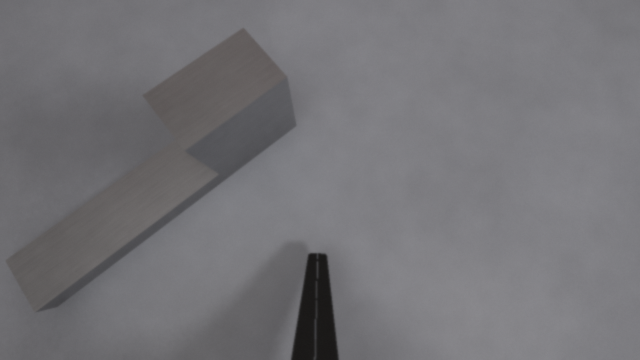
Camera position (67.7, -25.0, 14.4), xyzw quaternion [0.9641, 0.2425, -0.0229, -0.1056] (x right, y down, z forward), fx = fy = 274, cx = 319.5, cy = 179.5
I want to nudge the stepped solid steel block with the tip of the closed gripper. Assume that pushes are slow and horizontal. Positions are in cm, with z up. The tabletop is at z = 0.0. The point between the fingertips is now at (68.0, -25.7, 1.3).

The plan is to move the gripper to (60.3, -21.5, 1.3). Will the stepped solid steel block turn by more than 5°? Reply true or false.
true

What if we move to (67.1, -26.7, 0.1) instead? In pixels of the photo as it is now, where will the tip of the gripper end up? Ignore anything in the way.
(291, 266)

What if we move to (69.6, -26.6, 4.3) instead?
(345, 309)

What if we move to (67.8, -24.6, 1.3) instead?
(323, 233)
